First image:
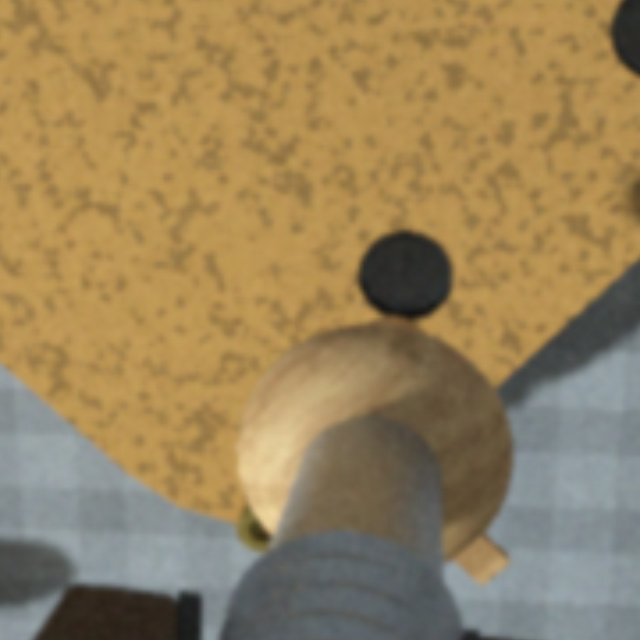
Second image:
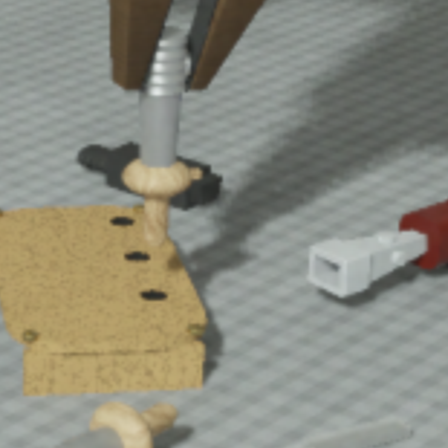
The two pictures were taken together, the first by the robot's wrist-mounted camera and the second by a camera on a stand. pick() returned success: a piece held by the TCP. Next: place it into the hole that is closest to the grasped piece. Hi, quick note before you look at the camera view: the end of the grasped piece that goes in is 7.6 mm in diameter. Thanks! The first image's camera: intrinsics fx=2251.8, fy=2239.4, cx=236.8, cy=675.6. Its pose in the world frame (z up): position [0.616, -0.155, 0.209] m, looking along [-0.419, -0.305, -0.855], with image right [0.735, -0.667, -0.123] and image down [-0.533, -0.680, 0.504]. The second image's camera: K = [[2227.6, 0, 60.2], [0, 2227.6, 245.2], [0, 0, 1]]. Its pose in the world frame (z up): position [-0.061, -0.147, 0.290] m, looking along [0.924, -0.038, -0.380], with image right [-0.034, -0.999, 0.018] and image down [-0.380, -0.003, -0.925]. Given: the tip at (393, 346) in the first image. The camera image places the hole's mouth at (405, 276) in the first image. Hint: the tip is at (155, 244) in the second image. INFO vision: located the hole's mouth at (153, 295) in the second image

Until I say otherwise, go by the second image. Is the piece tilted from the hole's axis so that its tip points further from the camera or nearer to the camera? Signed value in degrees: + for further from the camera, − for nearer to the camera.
0
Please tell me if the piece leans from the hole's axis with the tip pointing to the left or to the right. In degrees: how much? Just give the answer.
0 degrees
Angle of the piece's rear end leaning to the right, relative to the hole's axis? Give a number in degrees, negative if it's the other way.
0
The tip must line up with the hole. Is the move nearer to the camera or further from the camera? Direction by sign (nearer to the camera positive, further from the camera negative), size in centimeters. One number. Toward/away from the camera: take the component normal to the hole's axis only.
0.00
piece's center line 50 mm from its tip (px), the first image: (343, 638)
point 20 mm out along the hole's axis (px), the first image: (391, 361)
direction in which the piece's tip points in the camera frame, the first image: [0.12, -0.50, 0.86]
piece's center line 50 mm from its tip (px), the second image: (160, 87)
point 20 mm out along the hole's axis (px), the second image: (155, 234)
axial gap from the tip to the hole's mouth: 1.68 cm
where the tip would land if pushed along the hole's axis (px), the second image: (153, 295)
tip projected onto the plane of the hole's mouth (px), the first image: (405, 275)
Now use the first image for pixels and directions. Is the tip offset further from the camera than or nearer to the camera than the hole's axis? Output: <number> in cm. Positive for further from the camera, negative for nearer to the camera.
0.00
